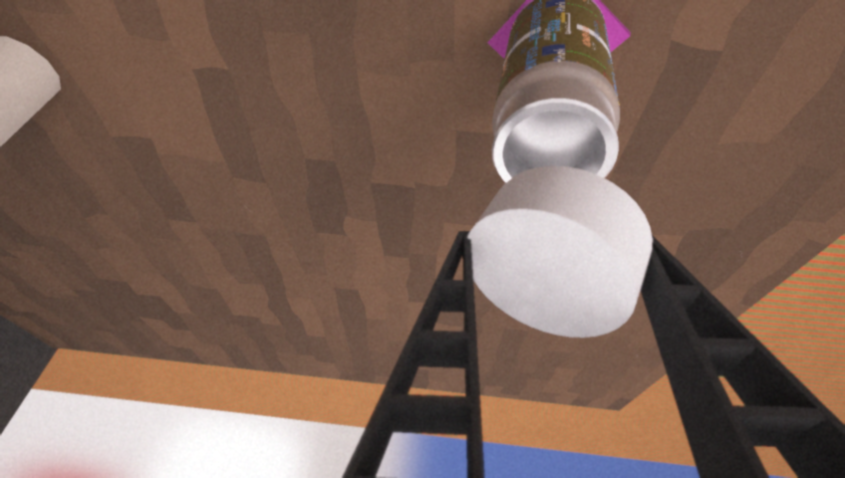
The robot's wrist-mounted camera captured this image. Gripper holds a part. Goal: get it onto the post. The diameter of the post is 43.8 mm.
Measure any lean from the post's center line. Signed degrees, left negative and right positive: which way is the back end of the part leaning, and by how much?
-17°
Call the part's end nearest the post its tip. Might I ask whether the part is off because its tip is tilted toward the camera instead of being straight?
No
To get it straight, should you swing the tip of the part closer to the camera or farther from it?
closer
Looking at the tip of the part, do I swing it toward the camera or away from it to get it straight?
Toward
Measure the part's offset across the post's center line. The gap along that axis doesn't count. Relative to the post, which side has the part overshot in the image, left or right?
Right
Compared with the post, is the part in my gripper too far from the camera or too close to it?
It's too far from the camera.
